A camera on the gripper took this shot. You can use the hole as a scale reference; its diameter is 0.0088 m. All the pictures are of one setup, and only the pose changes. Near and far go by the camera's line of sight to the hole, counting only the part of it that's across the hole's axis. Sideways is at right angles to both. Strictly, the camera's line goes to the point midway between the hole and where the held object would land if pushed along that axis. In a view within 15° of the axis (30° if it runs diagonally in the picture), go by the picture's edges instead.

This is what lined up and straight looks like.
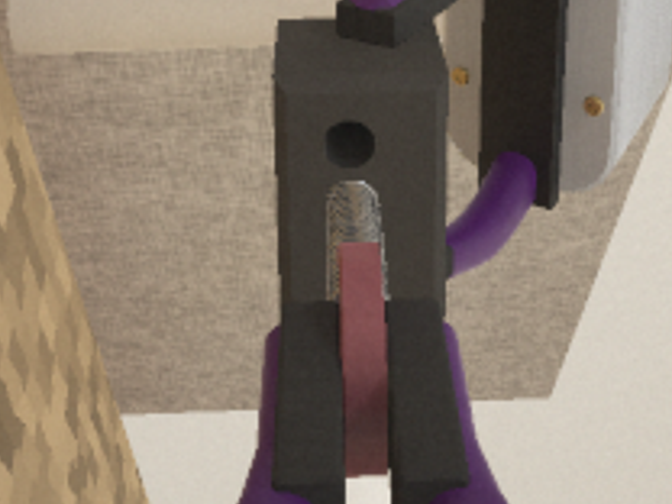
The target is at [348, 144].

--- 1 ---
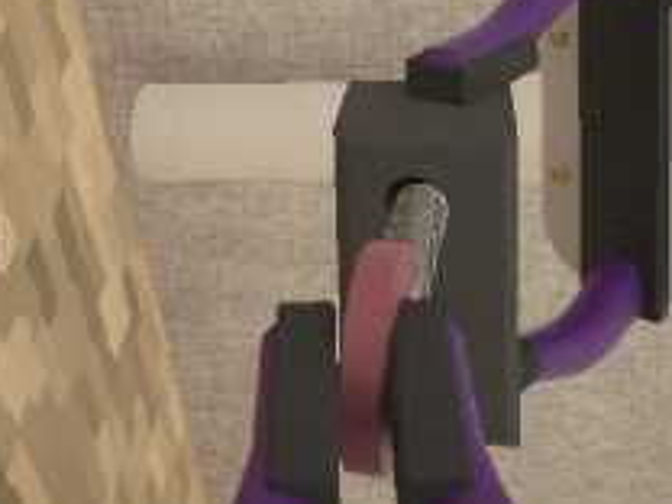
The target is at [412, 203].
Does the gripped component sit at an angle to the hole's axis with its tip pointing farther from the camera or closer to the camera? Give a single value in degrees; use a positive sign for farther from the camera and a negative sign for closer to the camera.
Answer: -8.2
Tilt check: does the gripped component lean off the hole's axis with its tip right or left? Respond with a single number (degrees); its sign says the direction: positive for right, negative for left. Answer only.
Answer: 5.9

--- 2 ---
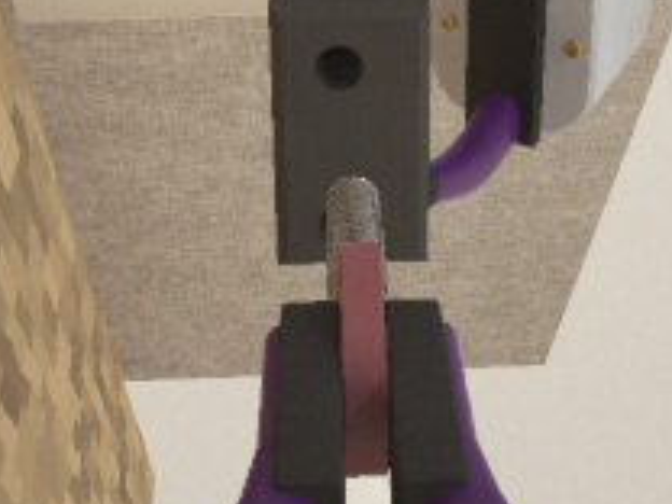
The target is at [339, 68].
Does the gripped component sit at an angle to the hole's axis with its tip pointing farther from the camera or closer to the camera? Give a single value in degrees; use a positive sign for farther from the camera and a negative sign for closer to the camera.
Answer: 0.0
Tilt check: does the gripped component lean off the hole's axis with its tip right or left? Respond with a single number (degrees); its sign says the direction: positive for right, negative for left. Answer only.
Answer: 0.0

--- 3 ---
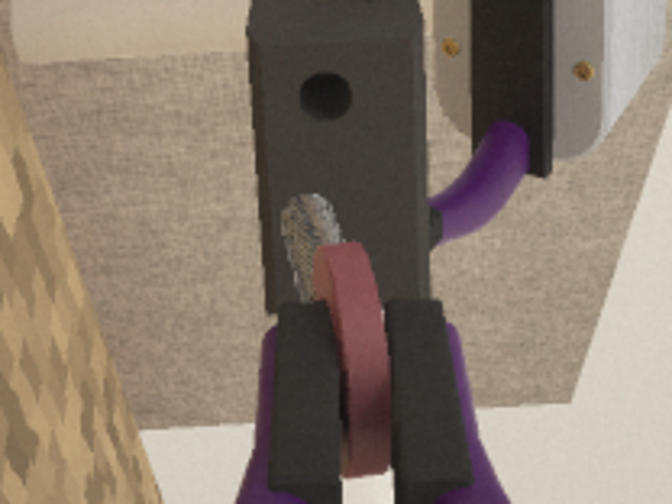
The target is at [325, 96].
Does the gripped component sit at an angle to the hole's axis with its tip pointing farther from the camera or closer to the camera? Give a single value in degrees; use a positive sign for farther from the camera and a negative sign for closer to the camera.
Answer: 3.0
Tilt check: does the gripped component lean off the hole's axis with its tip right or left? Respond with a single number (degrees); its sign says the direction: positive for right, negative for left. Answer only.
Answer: -9.3

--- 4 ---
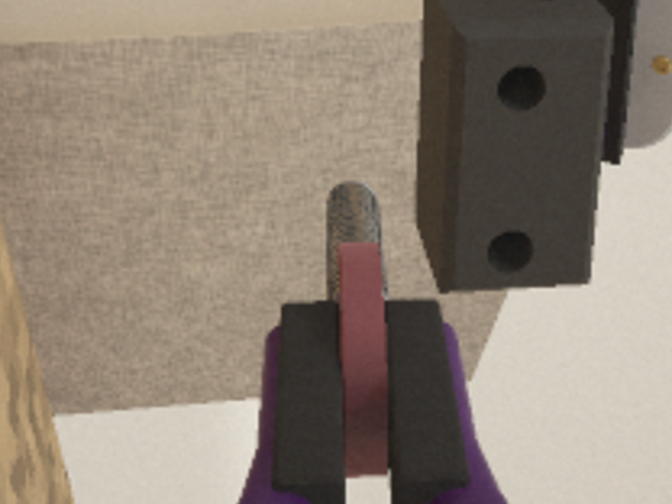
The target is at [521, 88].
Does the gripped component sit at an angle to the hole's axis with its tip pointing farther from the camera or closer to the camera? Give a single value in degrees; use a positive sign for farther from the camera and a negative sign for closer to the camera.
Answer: 2.3
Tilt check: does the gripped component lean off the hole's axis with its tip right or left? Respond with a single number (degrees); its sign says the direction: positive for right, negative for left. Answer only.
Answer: 5.0
